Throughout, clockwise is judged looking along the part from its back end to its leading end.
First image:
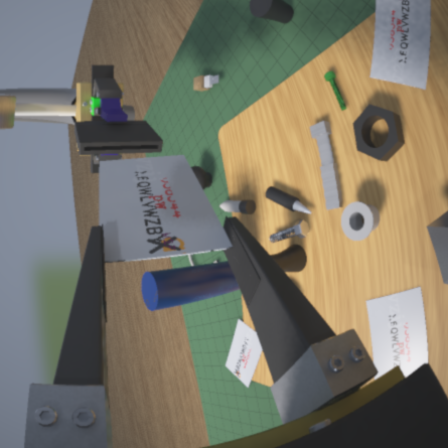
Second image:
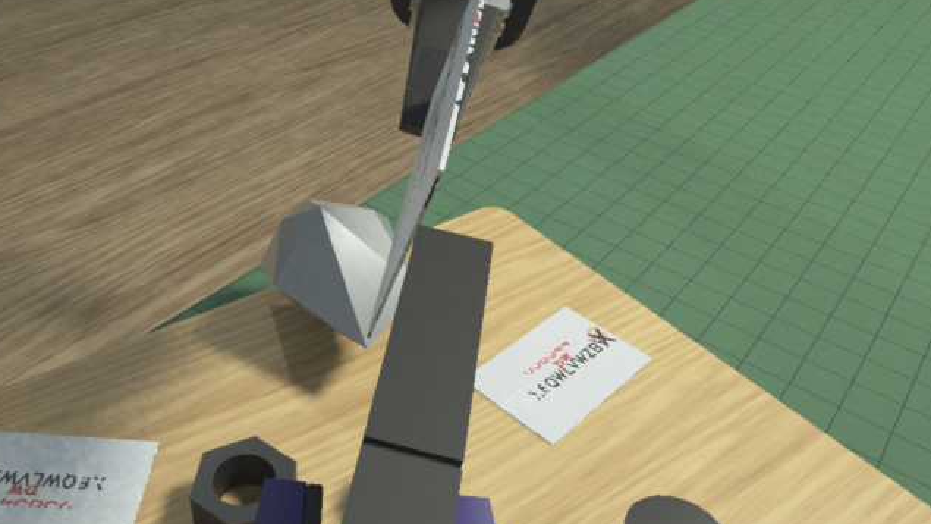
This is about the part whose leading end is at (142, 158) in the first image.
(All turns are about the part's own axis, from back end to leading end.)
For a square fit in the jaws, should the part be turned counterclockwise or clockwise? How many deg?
Clockwise, 3 deg
